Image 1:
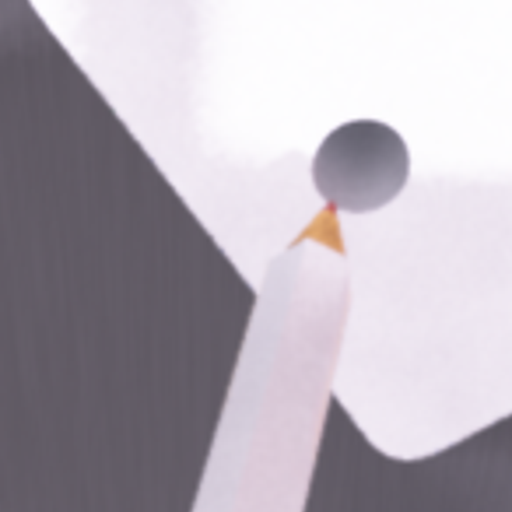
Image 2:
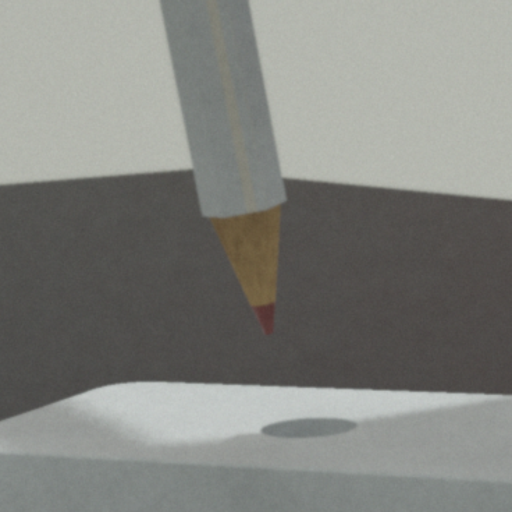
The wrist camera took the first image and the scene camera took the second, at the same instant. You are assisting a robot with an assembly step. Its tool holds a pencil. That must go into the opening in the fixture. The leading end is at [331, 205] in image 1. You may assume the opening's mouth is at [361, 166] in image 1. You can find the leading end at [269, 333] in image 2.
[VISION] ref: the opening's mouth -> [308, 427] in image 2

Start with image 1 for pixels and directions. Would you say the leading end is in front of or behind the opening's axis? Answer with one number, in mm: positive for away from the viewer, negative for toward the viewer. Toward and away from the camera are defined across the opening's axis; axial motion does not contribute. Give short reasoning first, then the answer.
Image 1: leading end at [331, 205], opening at [361, 166]
Image 2: leading end at [269, 333], opening at [308, 427]
Let g be the gap along the axis, d the offset away from image 1's camera, and s the offset to the right in image 1
s ≈ -3.6 mm
In image 1 it looks 3.7 mm out along the axis: 0.48 g + 0.88 d + 0.02 s = 3.7
In image 2 it looks 11.8 mm out along the axis: 0.98 g - 0.17 d + 0.1 s = 11.8
Solving: g = 12.0 mm, d = -2.3 mm
Answer: -2.3
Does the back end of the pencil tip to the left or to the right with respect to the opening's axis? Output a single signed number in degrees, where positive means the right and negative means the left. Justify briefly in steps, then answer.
Leading end at [331, 205]
50 mm back along its center line: [256, 483]
If it were straight, that would be at [330, 489]
The difference has a component of 73.8 px to the left
At about 10.47 px/mm, that's 73.8 / 10.47 = 7.0 mm
Its back end leans asin(7.0 / 50) = 8° that way, so its leading end points to the right
Answer: -8
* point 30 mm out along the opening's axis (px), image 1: [363, 311]
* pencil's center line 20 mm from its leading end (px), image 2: [237, 173]
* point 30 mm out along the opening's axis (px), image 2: [295, 185]
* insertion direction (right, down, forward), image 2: [0.05, 0.98, 0.18]
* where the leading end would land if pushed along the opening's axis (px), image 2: [274, 429]
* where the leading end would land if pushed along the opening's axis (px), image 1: [331, 150]
